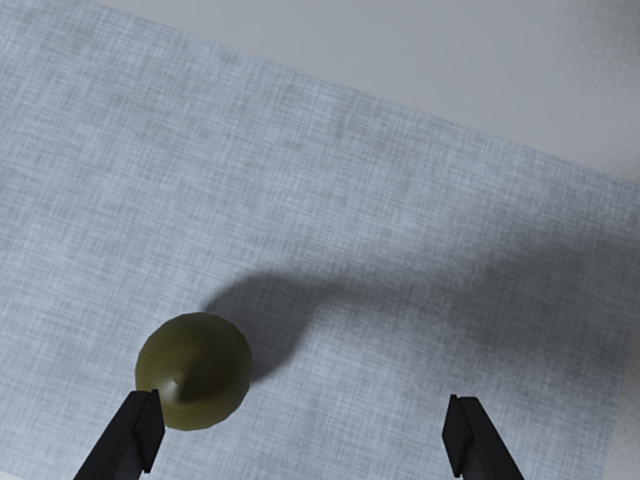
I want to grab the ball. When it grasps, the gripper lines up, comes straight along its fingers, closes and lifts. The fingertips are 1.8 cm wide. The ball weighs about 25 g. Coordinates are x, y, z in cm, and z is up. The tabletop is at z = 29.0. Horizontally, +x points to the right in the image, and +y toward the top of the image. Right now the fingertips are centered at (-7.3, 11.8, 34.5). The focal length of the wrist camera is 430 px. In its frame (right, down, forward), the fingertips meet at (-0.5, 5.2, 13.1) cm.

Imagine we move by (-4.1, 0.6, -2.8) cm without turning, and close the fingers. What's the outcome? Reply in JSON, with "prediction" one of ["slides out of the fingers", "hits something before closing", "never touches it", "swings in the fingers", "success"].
{"prediction": "success"}

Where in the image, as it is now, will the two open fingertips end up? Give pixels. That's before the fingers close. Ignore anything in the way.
(75, 374) and (310, 379)

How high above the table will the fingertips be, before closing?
2.7 cm
